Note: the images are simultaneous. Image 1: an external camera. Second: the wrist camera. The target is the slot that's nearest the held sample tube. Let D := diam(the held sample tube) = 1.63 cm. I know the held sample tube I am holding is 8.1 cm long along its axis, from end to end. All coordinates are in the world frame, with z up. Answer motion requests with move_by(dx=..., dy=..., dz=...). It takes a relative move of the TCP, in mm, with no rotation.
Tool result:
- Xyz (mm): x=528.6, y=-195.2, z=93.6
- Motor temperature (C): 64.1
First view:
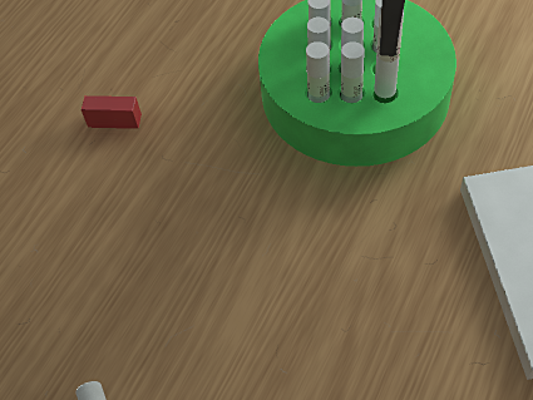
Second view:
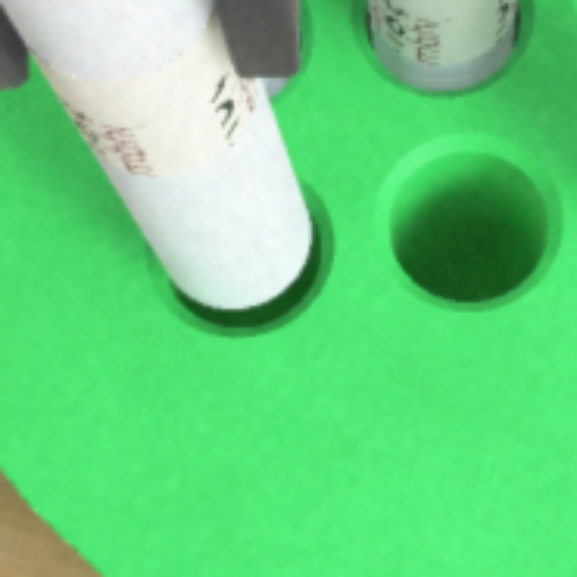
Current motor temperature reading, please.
64.1 C

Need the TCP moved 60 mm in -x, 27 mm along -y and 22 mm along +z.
move_by(dx=-60.0, dy=-27.0, dz=22.0)
